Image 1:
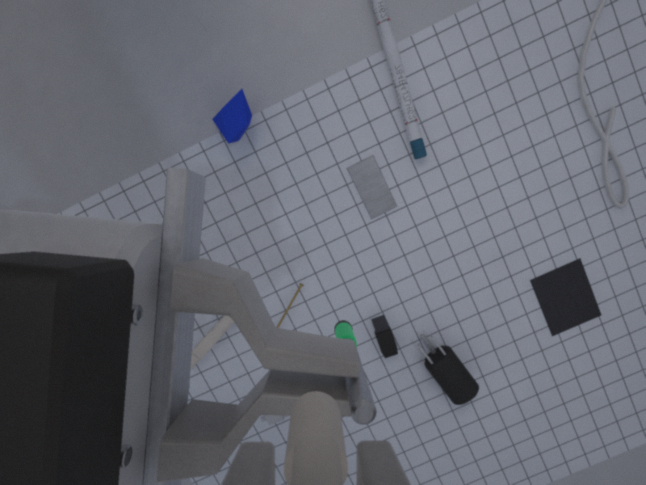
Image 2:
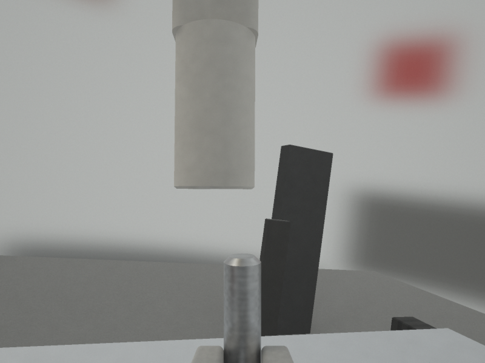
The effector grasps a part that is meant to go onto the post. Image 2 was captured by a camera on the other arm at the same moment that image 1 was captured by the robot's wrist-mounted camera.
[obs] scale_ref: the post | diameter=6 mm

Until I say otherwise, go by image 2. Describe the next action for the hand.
Shift the part 3.9 mm right and 11.2 mm to the far side. Then guide it straight on.
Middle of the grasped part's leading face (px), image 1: (315, 415)
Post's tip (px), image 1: (364, 413)
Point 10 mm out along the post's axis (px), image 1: (369, 434)
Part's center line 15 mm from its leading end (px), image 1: (315, 455)
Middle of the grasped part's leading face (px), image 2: (214, 189)
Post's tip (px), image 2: (242, 255)
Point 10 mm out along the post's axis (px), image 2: (242, 194)
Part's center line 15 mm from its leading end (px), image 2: (215, 72)
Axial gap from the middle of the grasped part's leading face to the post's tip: 10.9 mm
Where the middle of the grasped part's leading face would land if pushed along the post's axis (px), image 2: (214, 275)
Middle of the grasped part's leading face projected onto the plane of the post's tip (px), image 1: (316, 394)

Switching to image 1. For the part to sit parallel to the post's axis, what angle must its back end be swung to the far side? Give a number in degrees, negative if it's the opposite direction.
0

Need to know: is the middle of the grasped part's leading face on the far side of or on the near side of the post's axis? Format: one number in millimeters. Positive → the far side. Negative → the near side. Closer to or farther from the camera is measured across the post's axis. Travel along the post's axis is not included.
-5.8

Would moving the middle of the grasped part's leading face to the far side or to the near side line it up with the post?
Far side
